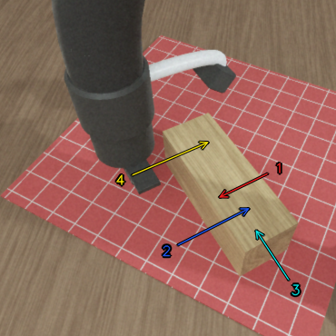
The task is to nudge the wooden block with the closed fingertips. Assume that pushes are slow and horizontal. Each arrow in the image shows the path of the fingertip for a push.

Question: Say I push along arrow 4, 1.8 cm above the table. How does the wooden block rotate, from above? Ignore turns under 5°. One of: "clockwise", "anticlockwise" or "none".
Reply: clockwise
